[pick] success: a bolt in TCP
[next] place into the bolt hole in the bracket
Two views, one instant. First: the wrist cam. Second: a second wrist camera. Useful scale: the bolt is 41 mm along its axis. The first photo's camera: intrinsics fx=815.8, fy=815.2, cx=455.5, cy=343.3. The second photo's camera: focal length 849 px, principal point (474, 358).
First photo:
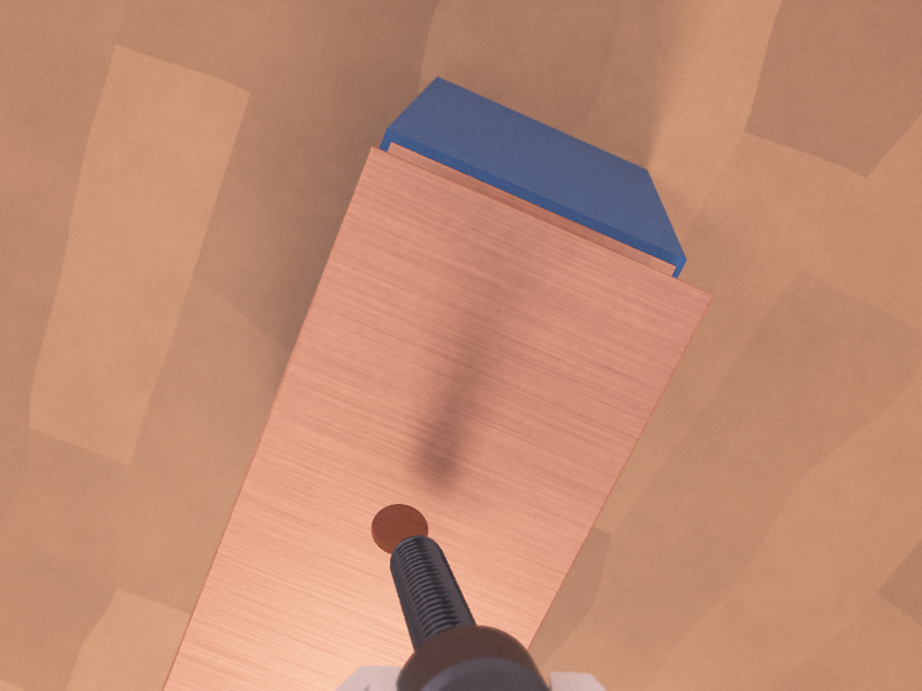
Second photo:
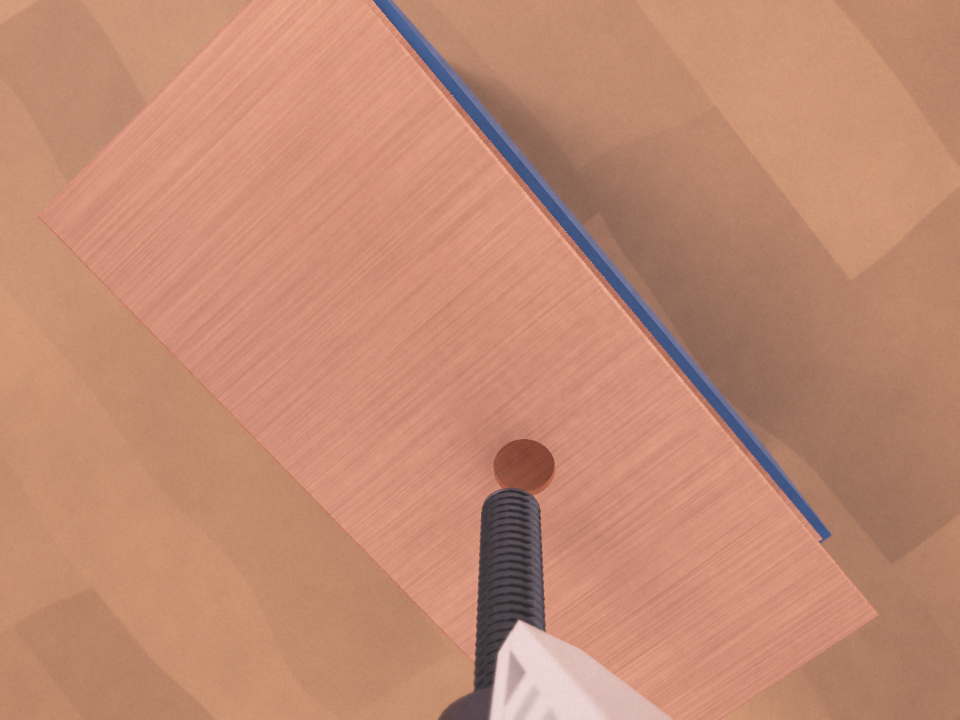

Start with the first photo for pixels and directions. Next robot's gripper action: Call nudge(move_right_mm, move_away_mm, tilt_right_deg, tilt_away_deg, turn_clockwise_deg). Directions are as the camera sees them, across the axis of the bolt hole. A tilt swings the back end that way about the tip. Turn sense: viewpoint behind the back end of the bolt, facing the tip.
nudge(-3.2, 0.0, -12, 9, 0)
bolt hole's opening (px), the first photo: (399, 530)
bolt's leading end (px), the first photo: (416, 560)
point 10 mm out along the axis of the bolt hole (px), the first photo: (392, 564)
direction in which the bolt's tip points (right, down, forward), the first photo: [-0.20, -0.14, 0.97]
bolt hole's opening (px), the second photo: (524, 468)
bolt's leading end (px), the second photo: (510, 509)
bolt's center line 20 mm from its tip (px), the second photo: (511, 626)
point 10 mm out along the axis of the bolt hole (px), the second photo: (525, 498)
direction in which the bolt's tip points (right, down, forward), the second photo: [0.04, -0.51, 0.86]
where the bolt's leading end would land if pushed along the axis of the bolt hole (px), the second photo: (510, 485)
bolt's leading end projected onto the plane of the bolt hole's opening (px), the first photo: (420, 533)
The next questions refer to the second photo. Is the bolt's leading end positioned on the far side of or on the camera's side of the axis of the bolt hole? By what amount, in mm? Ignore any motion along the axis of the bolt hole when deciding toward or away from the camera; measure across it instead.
far side, 2.6 mm
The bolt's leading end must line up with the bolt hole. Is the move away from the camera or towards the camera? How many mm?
towards, 2.6 mm
